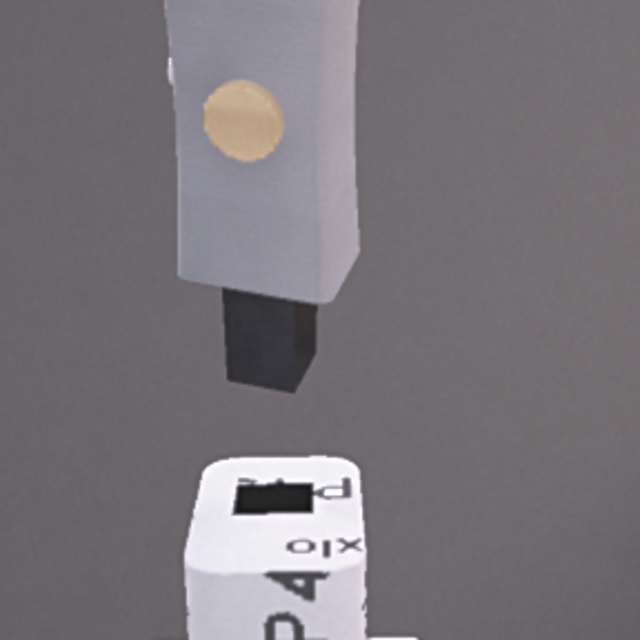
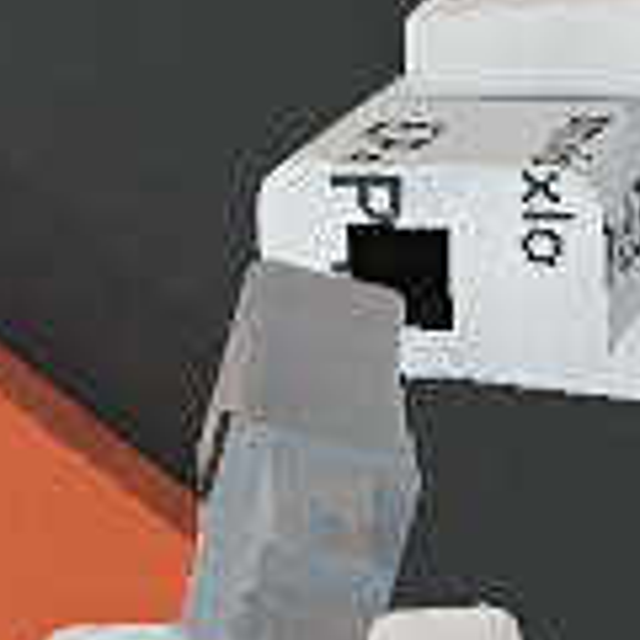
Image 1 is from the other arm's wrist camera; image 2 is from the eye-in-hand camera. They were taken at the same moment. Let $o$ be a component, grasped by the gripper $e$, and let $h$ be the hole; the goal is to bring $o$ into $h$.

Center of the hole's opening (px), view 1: x=274, y=498
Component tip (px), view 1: x=272, y=368
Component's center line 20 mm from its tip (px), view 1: x=268, y=178
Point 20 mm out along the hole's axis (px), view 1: x=268, y=294
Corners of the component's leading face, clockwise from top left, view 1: x=251, y=342, x=317, y=355, x=295, y=395, x=226, y=382
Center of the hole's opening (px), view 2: x=400, y=277
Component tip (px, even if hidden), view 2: x=304, y=325
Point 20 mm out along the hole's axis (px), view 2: x=307, y=365
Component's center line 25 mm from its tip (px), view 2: x=300, y=446
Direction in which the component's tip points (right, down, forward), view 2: [-0.05, -0.18, 0.98]
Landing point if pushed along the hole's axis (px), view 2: x=360, y=274
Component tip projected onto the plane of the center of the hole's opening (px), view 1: x=275, y=485
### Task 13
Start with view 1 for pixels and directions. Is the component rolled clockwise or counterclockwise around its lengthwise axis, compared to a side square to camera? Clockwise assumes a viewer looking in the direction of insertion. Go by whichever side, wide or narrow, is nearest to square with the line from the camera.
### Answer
Clockwise
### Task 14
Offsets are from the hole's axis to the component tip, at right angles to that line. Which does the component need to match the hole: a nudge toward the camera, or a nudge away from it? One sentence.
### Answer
It needs a nudge toward the camera.
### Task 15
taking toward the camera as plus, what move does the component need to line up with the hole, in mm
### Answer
+3.0 mm
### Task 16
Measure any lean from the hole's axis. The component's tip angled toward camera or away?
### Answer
away
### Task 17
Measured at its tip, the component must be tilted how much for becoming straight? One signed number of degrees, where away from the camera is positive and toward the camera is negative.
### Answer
-19°
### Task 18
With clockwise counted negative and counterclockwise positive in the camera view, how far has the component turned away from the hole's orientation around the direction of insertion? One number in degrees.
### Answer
-17°
